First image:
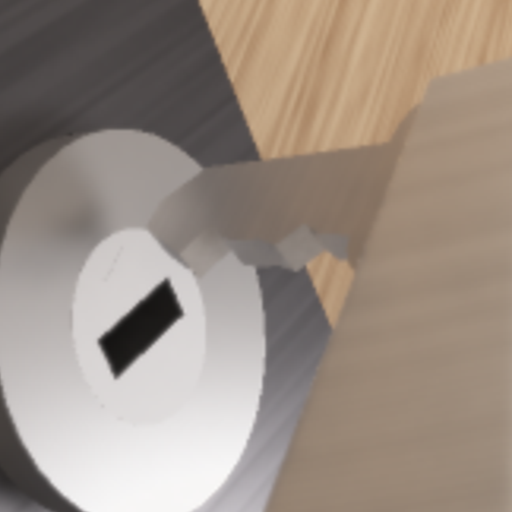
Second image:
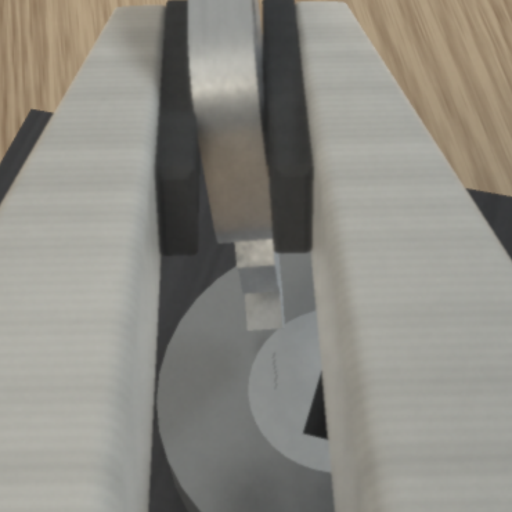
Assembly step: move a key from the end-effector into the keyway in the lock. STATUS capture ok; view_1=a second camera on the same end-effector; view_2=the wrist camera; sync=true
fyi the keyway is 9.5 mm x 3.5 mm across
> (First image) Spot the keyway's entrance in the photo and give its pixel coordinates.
(141, 327)
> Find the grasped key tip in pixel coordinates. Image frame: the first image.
(163, 227)
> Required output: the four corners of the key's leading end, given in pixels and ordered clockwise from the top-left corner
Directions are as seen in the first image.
(159, 201), (179, 226), (166, 253), (145, 228)
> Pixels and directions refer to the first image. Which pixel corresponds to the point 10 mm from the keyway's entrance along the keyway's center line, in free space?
(246, 321)
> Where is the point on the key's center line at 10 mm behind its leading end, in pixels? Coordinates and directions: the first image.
(270, 215)
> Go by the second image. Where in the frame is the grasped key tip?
(267, 315)
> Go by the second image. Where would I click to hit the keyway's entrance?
(338, 386)
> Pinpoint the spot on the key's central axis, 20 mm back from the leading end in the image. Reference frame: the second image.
(245, 159)
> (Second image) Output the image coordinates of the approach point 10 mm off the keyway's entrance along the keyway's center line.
(333, 318)
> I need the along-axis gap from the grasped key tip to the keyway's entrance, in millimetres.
3.5
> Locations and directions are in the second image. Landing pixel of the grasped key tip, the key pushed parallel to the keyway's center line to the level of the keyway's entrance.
(270, 338)
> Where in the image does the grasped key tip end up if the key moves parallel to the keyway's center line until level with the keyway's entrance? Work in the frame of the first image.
(128, 230)
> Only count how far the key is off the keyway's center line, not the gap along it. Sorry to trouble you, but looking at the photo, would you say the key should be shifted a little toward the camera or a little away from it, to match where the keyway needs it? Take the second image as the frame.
toward
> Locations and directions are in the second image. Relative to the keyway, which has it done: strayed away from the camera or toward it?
away
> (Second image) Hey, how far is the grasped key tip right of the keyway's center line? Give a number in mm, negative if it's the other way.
-5.2
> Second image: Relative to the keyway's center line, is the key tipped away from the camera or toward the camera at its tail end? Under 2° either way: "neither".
neither
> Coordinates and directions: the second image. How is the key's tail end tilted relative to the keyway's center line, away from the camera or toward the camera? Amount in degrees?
0°
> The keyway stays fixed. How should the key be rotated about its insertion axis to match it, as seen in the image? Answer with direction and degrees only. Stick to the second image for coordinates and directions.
clockwise 19 degrees
